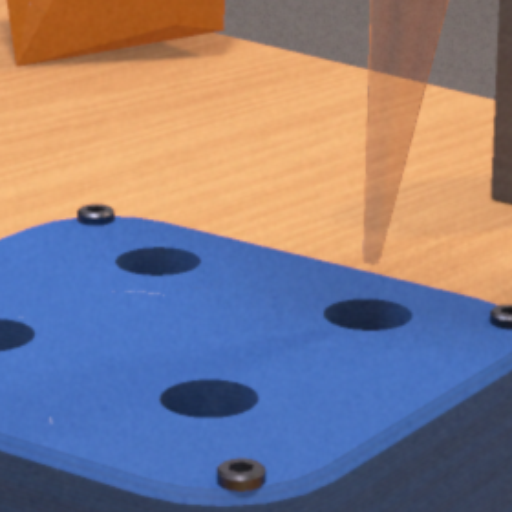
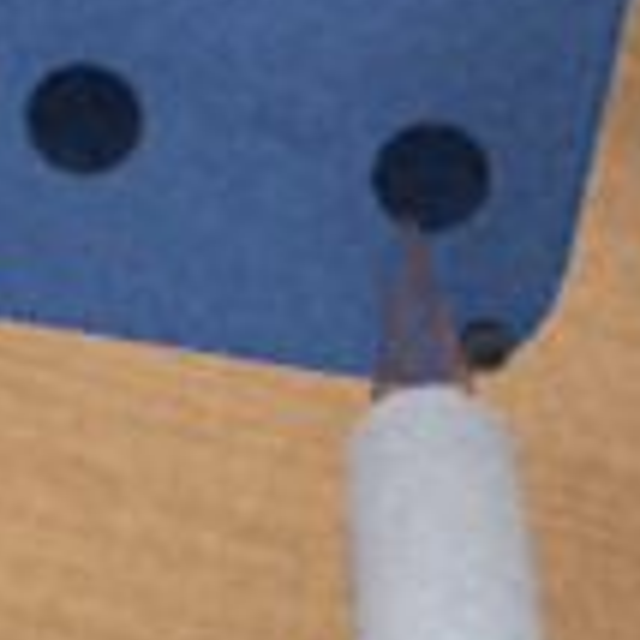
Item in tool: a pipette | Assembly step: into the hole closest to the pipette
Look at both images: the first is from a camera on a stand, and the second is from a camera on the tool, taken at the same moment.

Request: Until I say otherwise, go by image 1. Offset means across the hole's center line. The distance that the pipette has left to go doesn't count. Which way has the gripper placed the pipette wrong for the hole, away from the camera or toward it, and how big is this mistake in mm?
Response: Toward the camera, 2.7 mm.

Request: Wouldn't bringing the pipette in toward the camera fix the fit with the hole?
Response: No

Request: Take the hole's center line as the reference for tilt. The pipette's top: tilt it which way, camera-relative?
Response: Away from the camera.

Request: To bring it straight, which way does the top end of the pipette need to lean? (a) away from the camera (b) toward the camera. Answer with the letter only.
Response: a

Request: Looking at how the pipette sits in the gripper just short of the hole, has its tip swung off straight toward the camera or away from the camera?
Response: Its tip has swung 2° away from the camera.

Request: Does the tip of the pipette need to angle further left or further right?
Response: Further right

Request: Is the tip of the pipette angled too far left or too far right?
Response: Too far left

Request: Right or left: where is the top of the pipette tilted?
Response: right
